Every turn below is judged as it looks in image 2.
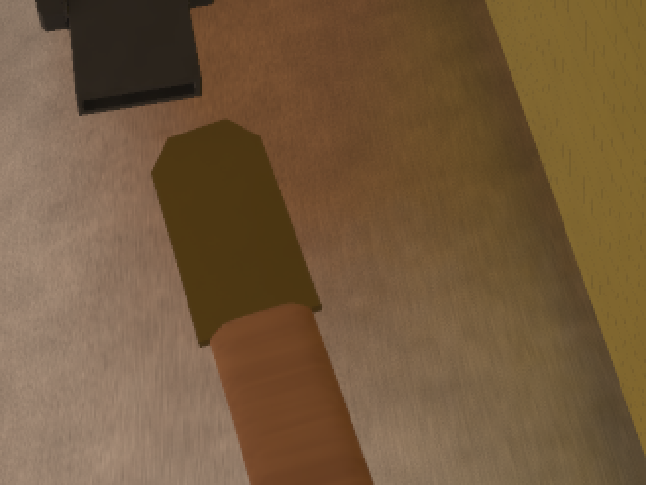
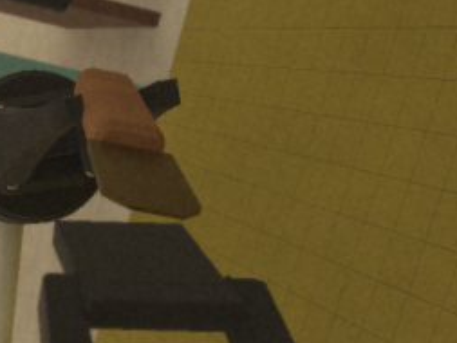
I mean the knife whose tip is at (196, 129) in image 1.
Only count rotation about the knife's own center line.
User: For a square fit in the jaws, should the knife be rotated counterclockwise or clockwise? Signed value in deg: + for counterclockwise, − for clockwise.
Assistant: 19

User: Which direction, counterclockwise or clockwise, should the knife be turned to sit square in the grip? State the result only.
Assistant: Counterclockwise
